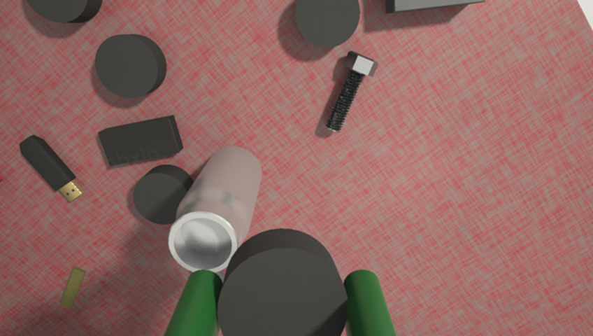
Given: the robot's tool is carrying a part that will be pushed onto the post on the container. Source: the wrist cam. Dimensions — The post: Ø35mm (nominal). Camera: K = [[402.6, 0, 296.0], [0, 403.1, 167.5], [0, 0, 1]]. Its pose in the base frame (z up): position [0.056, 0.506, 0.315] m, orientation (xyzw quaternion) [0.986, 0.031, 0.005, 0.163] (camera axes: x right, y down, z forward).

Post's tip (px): (202, 244)
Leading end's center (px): (281, 282)
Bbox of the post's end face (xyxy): [168, 213, 236, 273]
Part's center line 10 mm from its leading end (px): (282, 295)
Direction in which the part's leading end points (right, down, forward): [-0.07, -0.15, 0.99]
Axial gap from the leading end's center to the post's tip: 55 mm
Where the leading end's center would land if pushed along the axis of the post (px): (285, 214)
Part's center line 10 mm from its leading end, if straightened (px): (280, 300)
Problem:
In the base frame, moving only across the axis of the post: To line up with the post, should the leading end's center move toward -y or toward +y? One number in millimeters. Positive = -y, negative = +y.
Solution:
19
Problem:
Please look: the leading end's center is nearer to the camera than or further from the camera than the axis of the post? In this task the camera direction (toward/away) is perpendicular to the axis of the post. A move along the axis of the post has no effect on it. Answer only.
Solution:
Nearer
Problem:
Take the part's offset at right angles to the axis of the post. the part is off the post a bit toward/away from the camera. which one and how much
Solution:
toward, 27 mm
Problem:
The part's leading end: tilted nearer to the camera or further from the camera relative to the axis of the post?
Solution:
Further
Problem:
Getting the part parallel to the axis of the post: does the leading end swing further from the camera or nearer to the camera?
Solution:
Nearer
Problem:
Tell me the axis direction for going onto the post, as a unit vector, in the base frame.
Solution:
[0.00, 0.00, -1.00]
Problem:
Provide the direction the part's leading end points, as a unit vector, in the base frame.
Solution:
[-0.06, -0.18, -0.98]
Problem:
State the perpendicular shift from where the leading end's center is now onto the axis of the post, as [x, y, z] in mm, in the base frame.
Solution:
[-39.7, -19.0, 0.0]
